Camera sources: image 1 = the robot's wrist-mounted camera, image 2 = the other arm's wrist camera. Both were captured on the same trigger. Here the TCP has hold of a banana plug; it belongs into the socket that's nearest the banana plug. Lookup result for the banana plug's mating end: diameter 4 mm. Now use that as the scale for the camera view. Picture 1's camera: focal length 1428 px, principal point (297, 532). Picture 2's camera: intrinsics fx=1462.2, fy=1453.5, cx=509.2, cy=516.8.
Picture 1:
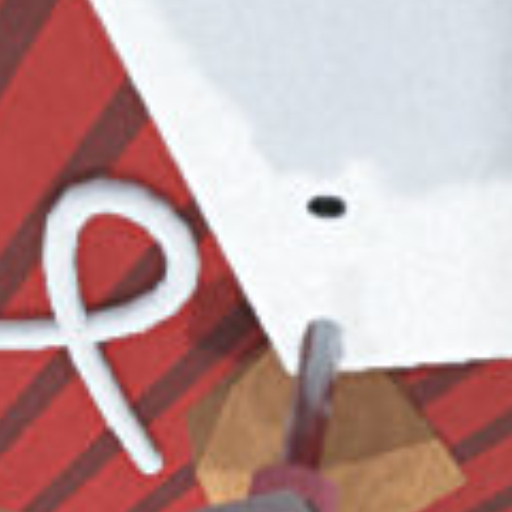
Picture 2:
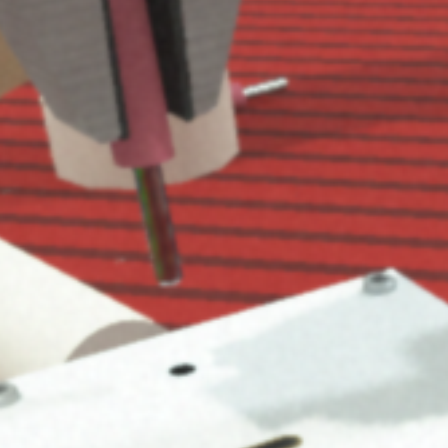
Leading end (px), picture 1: (326, 324)
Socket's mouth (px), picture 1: (327, 206)
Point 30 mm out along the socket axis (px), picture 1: (304, 461)
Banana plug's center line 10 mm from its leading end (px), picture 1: (309, 411)
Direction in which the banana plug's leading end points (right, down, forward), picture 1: [0.17, -0.90, 0.40]
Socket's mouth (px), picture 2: (182, 370)
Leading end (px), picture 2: (170, 282)
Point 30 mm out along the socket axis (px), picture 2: (148, 179)
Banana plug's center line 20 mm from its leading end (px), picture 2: (141, 145)
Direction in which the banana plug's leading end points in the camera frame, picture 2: [0.08, 0.87, 0.48]
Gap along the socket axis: 14.7 mm
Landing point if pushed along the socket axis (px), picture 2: (186, 372)
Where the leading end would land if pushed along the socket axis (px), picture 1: (336, 204)

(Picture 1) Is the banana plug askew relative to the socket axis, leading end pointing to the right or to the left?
Right

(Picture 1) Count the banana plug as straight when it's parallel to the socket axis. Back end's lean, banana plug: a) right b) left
b

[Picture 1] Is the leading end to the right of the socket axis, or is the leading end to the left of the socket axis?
Right

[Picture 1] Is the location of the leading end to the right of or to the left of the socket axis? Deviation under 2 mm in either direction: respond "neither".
neither

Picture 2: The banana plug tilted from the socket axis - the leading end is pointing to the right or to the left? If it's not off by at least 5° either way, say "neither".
neither
